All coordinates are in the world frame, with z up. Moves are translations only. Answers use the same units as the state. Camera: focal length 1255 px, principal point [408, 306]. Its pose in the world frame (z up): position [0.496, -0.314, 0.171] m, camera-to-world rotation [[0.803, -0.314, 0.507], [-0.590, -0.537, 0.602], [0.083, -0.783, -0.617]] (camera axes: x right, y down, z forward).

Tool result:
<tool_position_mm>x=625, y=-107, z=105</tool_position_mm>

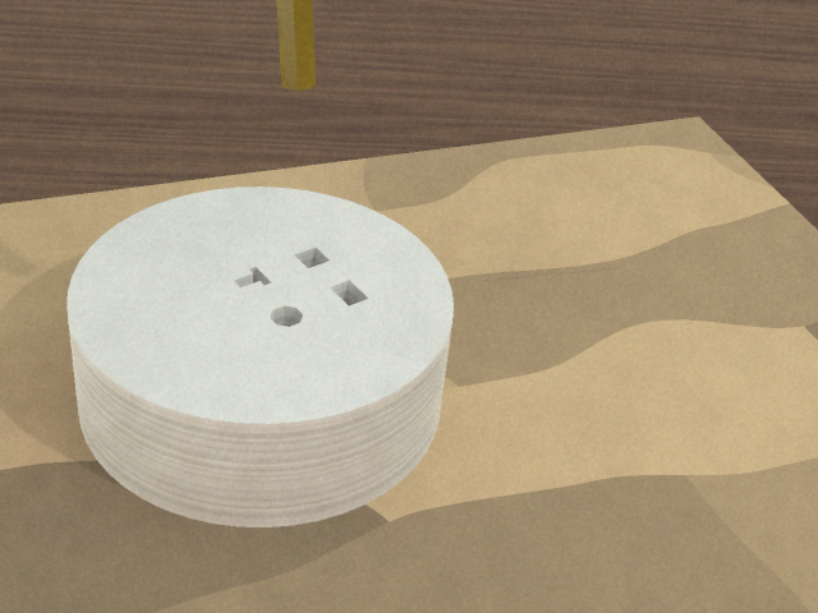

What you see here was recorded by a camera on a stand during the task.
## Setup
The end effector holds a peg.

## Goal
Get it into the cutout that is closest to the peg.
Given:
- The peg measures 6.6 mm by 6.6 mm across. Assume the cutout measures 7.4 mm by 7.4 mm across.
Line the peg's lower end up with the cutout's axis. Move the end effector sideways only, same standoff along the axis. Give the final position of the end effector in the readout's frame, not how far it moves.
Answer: x=624, y=-107, z=105
